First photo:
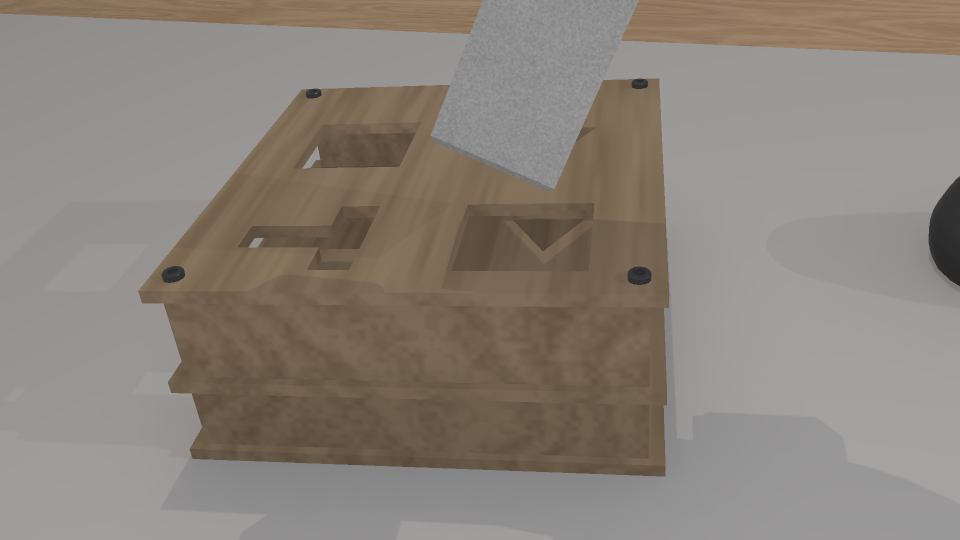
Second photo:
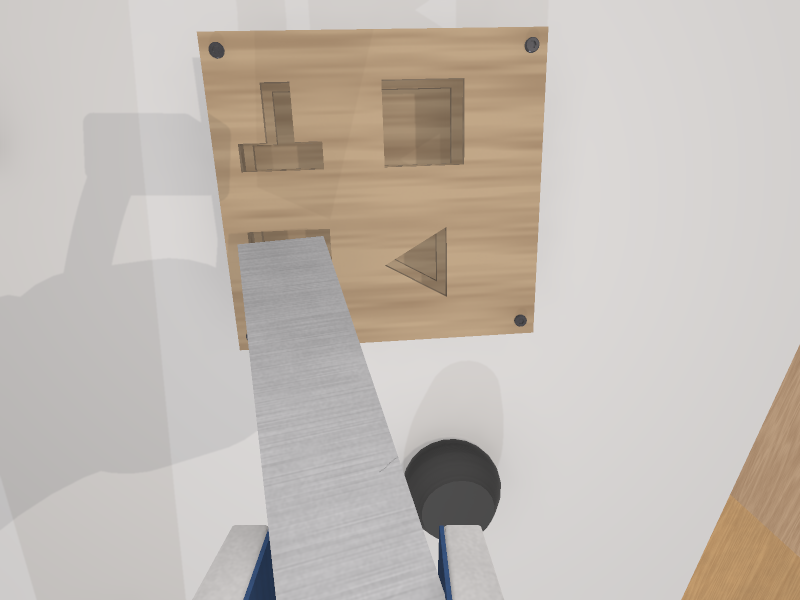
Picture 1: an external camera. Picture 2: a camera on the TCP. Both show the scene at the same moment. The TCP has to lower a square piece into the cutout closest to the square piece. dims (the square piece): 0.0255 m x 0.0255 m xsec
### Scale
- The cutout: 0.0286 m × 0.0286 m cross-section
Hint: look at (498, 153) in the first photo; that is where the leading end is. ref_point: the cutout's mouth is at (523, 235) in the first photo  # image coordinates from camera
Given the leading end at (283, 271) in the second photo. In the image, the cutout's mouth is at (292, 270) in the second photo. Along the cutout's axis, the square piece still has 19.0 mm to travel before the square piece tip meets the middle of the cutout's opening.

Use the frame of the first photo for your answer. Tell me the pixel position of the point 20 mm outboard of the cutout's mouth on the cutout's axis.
(517, 148)
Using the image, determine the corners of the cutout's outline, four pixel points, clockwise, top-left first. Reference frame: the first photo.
(467, 204), (594, 203), (588, 271), (445, 271)
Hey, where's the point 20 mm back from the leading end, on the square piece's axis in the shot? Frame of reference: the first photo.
(536, 61)
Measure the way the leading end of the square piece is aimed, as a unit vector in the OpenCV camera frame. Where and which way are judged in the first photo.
[-0.37, 0.86, 0.35]
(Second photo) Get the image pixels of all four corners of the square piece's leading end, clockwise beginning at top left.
(241, 245), (318, 237), (320, 293), (250, 303)
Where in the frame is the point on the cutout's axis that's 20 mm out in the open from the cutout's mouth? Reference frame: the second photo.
(284, 284)
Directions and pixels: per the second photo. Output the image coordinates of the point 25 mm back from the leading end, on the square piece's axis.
(295, 324)
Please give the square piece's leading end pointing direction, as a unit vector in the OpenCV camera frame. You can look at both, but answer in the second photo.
[-0.30, -0.64, 0.71]
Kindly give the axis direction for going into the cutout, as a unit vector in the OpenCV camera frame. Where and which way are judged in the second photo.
[-0.08, -0.28, 0.96]
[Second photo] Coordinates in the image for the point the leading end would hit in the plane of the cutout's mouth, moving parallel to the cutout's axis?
(291, 259)
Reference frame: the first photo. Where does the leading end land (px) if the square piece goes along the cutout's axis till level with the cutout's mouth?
(504, 235)
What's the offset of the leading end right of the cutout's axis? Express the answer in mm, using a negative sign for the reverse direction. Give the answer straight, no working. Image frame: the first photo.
-4.0
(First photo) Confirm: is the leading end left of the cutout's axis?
Yes
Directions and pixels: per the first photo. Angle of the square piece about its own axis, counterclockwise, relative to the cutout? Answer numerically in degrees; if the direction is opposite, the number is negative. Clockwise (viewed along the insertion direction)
-2
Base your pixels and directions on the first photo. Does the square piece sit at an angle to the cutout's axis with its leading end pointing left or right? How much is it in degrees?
27 deg left
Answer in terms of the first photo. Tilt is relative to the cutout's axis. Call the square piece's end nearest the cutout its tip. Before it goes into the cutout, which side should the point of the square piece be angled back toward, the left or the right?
It should be angled back toward the right.
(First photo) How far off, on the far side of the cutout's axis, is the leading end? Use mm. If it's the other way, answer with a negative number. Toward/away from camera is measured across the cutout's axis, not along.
0.6
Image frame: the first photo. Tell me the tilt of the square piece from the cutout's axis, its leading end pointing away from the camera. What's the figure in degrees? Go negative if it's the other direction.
-9
